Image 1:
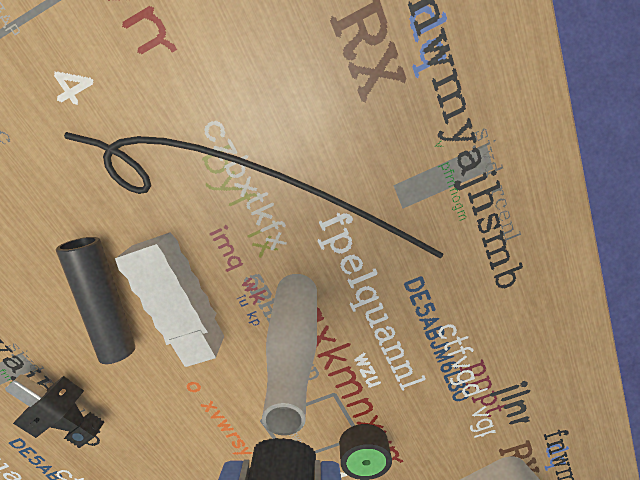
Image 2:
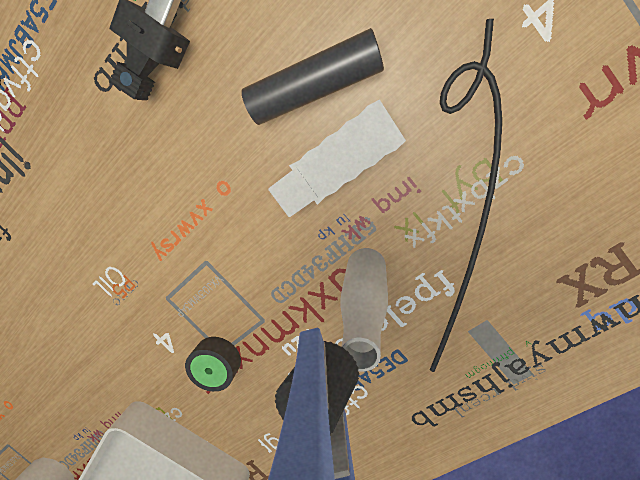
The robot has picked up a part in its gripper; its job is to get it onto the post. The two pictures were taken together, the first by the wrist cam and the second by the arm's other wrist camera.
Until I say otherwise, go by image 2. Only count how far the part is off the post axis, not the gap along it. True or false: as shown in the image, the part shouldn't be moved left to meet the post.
True

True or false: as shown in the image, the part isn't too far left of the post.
False
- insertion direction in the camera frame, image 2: [0.15, -0.31, 0.94]

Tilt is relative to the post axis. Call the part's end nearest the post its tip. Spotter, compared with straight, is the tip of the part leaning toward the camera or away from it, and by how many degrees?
Toward the camera, 2°
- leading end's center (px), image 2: (331, 366)
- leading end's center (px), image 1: (285, 452)
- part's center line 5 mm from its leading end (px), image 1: (283, 467)
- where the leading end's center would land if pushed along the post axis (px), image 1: (285, 443)
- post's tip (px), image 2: (360, 355)
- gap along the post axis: 4 mm
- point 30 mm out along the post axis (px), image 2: (356, 411)
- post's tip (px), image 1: (283, 420)

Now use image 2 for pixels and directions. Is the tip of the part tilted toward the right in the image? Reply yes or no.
yes

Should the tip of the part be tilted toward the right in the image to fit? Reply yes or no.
no

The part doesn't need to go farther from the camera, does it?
No, it doesn't.

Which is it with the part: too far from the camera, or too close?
Too far from the camera, 5 mm.
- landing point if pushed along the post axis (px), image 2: (332, 360)

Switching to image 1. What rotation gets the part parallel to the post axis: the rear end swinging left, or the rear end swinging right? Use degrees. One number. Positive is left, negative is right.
-2

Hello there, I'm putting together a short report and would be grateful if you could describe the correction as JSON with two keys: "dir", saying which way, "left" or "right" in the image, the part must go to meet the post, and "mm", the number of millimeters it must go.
{"dir": "left", "mm": 2}

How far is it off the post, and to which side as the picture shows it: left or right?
2 mm to the right
